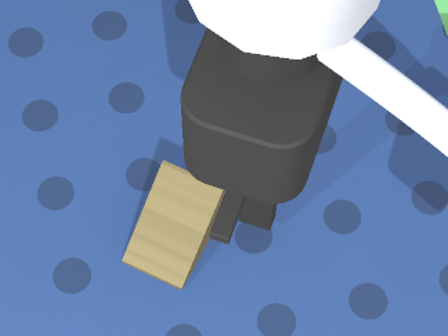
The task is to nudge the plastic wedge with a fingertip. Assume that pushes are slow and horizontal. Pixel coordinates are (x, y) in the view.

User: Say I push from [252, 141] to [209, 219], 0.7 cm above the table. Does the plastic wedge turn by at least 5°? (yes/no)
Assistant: yes
